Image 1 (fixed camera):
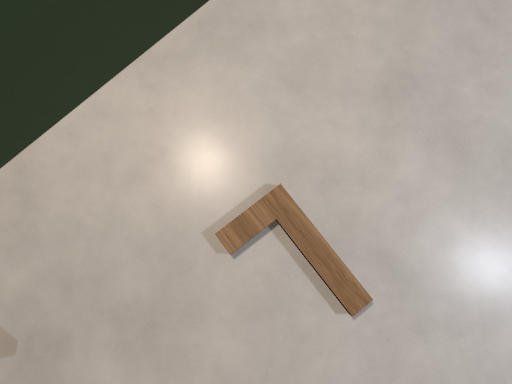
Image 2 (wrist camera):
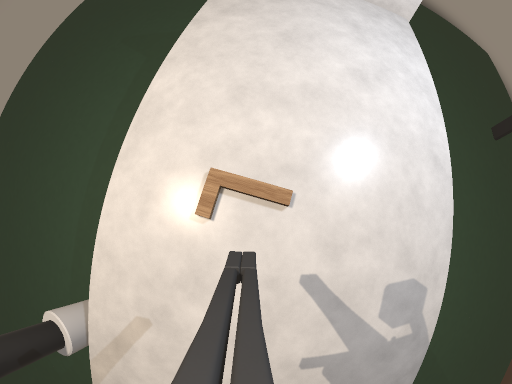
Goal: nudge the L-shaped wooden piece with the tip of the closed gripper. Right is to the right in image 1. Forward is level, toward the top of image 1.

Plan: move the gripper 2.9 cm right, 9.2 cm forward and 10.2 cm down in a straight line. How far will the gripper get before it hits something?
All the way
